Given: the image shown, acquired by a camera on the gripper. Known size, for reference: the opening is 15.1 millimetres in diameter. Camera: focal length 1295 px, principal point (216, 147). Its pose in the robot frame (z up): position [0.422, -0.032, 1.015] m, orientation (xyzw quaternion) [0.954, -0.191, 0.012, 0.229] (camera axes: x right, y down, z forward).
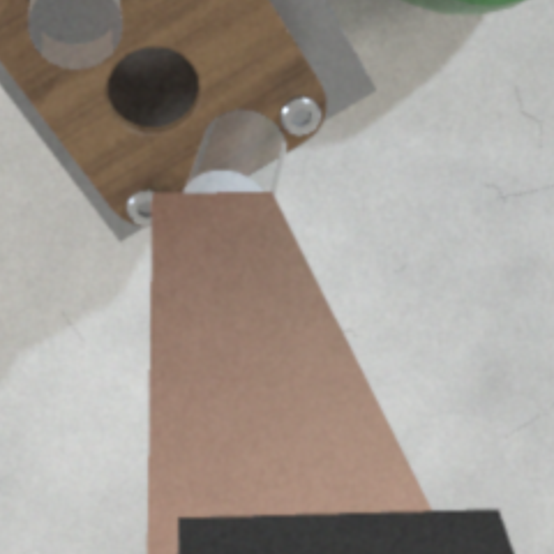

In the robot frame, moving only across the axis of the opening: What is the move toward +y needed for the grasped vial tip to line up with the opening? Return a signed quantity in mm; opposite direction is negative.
8.7
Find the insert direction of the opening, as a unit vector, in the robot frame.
[0.00, 0.00, -1.00]
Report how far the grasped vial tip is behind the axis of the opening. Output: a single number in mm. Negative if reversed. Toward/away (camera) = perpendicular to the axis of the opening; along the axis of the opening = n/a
6.8
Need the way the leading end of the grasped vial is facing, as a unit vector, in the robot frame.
[0.28, -0.04, -0.96]
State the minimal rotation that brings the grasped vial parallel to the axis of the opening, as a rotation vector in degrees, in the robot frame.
[2, 16, 0]
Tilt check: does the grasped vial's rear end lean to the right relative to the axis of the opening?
no
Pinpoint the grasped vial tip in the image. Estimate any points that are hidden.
(245, 144)
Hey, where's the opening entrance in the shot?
(154, 91)
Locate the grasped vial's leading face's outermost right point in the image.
(282, 140)
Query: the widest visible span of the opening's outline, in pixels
94
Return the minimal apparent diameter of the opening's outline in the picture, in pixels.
85
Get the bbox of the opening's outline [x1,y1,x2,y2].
[107, 48, 200, 134]
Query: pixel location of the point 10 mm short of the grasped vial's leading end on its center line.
(235, 176)
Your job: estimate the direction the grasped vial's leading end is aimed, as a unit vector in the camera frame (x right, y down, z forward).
[0.17, -0.49, 0.86]
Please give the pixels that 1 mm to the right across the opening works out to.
6.2
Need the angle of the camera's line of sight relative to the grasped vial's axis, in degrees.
30
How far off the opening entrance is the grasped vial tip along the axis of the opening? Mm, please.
12.3 mm
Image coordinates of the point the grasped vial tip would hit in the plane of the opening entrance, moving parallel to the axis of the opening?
(235, 111)
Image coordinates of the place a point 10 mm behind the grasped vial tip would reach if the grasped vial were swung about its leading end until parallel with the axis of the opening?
(254, 173)
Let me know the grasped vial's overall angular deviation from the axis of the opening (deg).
16
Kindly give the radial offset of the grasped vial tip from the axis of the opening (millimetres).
13.9
